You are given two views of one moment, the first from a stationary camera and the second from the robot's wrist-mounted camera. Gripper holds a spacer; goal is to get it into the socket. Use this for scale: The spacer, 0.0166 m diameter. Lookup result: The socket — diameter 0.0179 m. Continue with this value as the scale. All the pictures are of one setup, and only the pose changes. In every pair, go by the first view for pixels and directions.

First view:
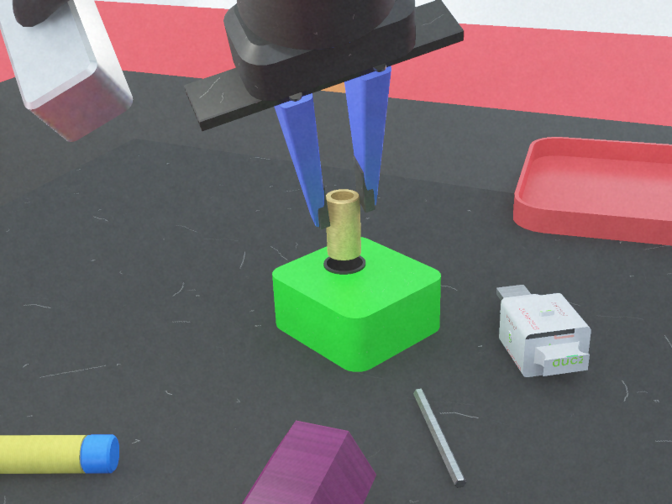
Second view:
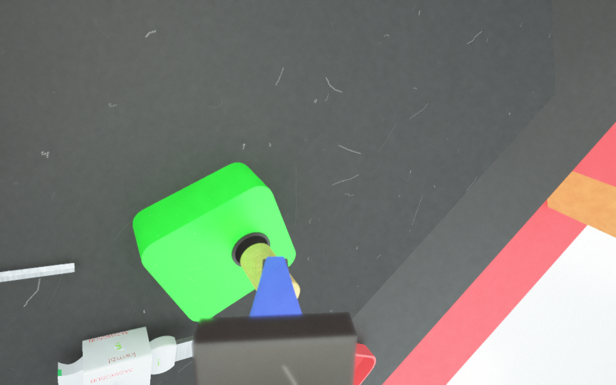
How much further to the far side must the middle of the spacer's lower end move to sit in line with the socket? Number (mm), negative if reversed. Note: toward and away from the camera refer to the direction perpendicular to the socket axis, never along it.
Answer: 0.1
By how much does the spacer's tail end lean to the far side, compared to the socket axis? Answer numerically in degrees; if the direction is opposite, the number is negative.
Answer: 0
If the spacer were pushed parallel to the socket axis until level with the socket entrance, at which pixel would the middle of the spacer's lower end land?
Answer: [344, 262]

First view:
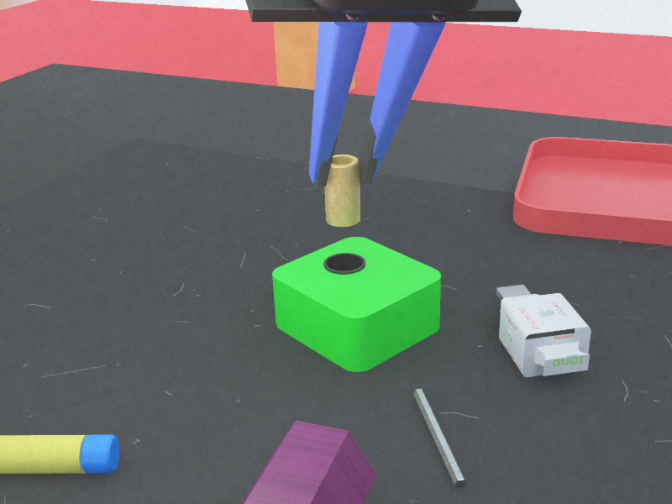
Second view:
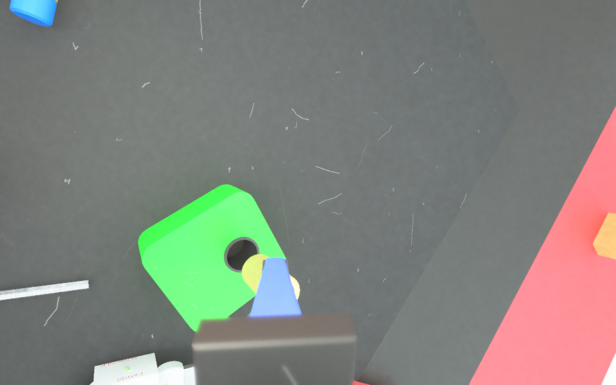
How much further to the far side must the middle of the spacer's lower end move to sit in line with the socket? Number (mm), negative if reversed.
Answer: 0.1
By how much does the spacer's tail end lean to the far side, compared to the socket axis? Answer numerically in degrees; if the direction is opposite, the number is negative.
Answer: 0
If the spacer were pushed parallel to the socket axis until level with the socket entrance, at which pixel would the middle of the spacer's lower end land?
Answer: [344, 262]

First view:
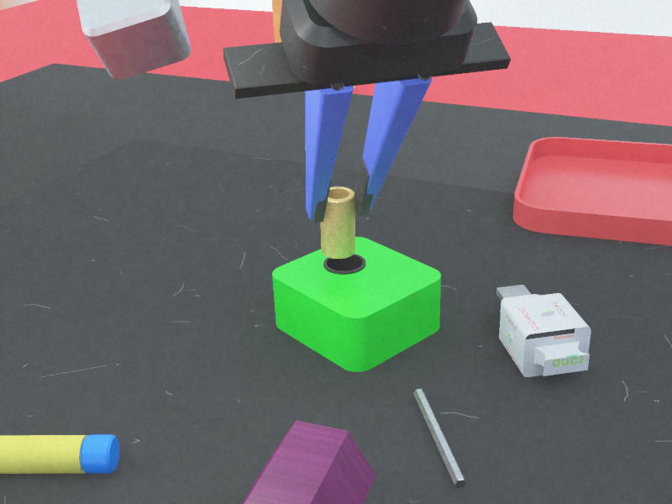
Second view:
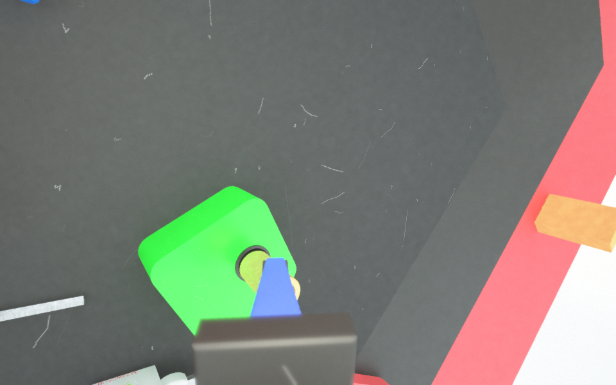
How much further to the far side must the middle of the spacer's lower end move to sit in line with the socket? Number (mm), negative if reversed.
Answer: 5.0
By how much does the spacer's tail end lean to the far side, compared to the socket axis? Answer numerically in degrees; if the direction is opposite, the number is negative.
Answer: -3
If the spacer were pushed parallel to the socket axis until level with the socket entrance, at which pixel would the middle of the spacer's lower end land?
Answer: [339, 267]

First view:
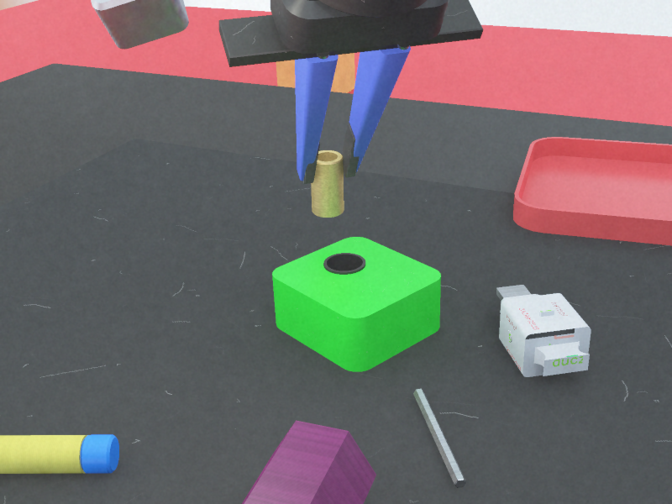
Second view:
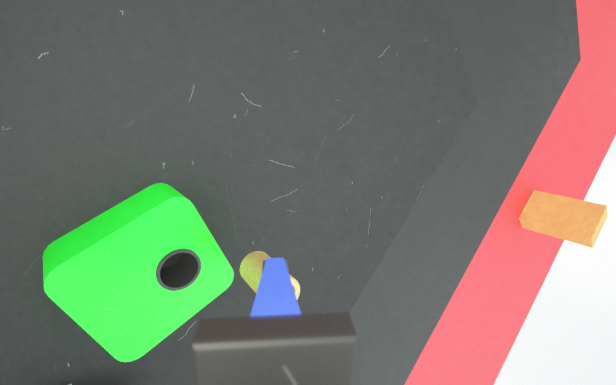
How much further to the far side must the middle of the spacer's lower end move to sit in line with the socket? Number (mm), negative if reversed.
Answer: -31.8
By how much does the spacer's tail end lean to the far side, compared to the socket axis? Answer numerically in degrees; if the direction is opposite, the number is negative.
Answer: -4
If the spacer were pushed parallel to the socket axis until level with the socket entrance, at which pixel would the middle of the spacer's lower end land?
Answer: [328, 234]

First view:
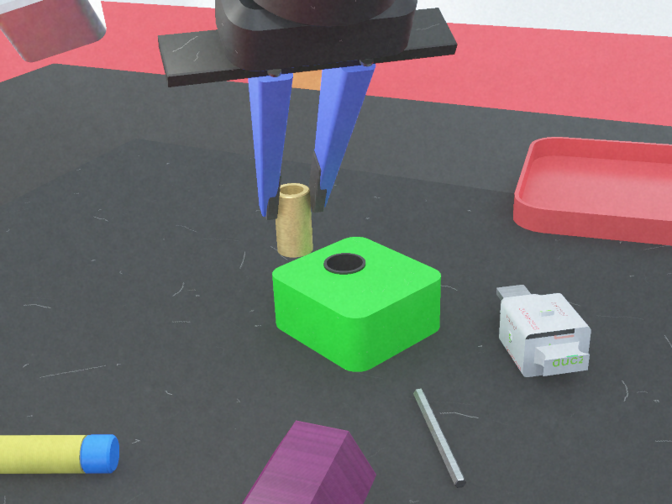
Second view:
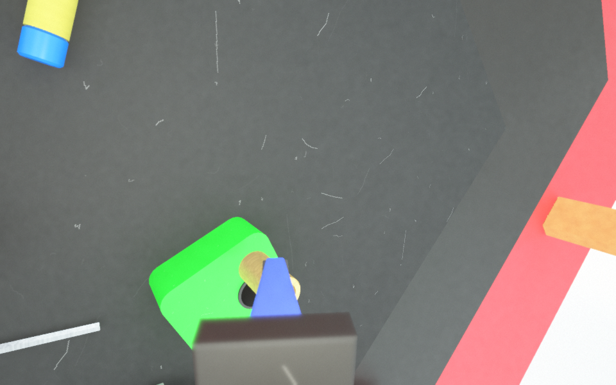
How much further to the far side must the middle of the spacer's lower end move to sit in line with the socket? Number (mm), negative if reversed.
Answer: 14.4
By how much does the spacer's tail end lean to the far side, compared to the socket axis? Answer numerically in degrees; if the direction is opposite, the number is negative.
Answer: 0
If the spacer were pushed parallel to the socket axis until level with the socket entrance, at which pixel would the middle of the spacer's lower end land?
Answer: [297, 278]

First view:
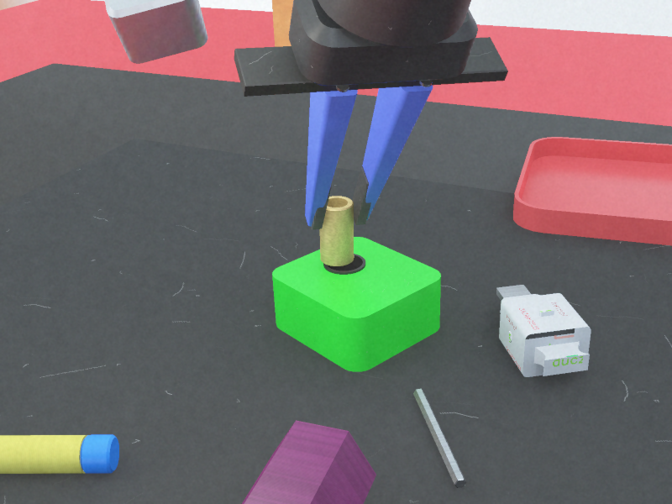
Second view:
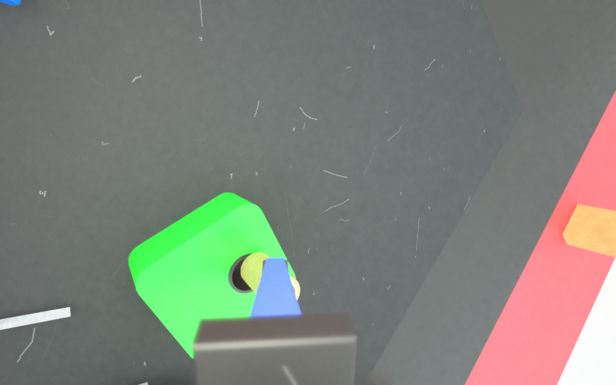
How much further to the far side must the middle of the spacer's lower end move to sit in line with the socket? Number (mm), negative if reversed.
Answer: -2.6
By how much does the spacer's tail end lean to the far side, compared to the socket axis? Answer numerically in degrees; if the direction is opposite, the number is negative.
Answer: -1
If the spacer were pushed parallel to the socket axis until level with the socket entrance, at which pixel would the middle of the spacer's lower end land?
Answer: [337, 260]
